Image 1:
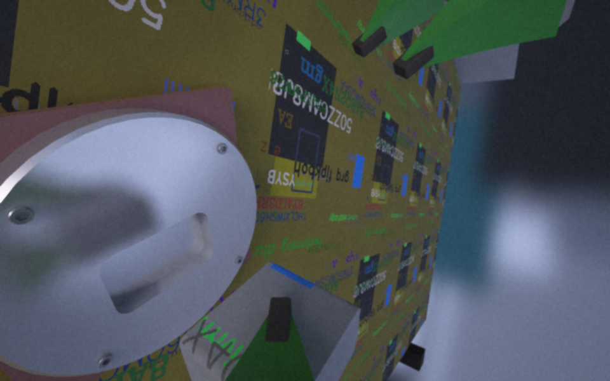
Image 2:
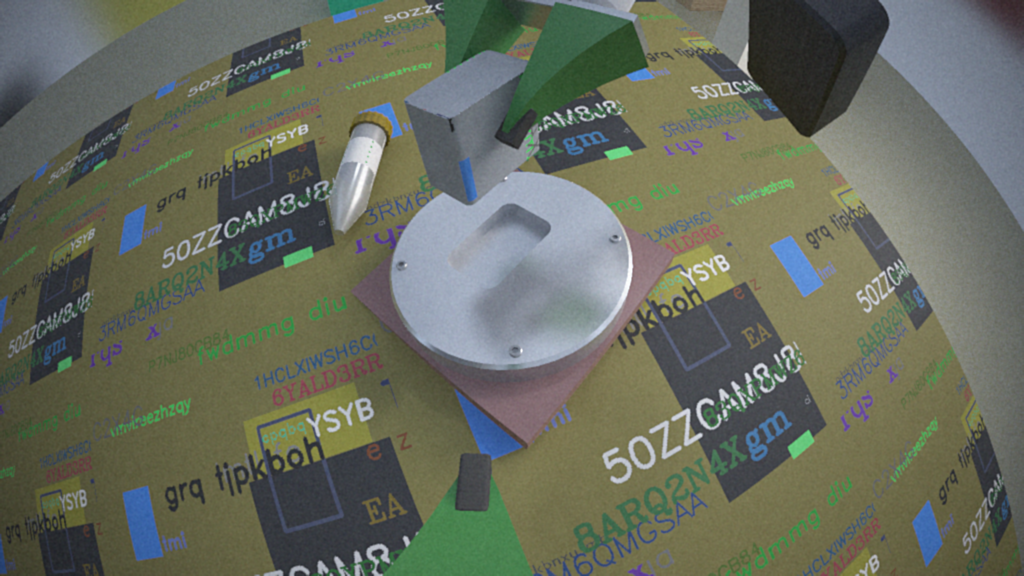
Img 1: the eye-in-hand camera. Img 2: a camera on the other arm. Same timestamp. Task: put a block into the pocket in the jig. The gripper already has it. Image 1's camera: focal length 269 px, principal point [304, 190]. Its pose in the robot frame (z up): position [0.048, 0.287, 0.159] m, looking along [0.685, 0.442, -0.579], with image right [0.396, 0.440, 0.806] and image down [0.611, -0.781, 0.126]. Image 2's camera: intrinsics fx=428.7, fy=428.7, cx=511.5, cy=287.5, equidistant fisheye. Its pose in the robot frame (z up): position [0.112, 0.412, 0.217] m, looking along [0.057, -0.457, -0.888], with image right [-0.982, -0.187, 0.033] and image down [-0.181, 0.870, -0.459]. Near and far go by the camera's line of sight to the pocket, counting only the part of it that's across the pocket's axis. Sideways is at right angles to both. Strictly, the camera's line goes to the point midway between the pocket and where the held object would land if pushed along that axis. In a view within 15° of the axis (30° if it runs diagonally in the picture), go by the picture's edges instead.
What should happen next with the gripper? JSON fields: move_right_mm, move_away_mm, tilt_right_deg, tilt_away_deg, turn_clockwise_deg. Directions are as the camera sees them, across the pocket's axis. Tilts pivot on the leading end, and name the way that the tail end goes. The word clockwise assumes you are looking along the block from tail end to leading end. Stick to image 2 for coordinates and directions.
{"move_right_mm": 0.3, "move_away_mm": -2.0, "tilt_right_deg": 0, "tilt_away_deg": 0, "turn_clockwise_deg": 0}

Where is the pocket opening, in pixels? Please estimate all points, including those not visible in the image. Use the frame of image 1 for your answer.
[167, 259]

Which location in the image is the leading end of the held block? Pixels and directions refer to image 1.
[236, 315]

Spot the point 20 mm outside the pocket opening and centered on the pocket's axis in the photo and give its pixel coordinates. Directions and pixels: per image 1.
[190, 276]

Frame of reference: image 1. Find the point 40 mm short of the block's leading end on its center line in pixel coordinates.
[319, 376]

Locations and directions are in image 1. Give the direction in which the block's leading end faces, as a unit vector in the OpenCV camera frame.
[-0.82, -0.27, 0.51]

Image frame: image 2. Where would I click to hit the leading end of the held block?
[485, 164]

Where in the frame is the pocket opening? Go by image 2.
[499, 242]

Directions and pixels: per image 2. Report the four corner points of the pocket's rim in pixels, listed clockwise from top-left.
[442, 260], [508, 200], [556, 226], [489, 293]

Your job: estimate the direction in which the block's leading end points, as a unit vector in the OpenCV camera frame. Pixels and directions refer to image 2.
[0.09, 0.54, 0.84]

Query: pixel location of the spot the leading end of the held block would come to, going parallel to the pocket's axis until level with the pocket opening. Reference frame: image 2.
[498, 239]

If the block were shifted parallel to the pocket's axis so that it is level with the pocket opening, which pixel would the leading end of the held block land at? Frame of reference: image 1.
[165, 263]
